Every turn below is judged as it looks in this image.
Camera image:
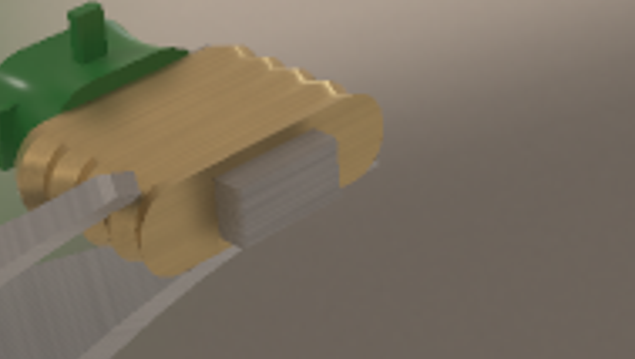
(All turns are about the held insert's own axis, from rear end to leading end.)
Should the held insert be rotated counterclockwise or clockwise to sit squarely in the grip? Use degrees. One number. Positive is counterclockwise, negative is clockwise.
-17
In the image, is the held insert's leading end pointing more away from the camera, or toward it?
toward
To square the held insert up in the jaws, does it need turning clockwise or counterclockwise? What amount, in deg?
17 degrees clockwise
